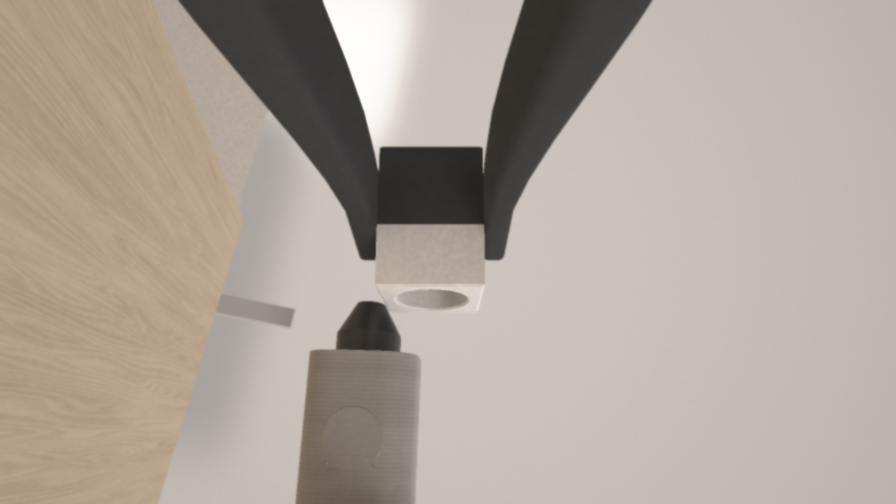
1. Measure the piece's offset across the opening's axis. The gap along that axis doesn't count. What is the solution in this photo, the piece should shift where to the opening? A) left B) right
B
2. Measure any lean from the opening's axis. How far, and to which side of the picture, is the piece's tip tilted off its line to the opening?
2° to the right
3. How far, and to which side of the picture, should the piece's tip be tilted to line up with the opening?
2° to the left
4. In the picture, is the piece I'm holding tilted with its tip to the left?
No
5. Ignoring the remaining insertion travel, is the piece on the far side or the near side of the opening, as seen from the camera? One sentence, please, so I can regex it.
It is on the far side.
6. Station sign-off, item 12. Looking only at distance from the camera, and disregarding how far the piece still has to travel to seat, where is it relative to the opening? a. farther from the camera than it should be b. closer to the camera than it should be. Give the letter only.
a
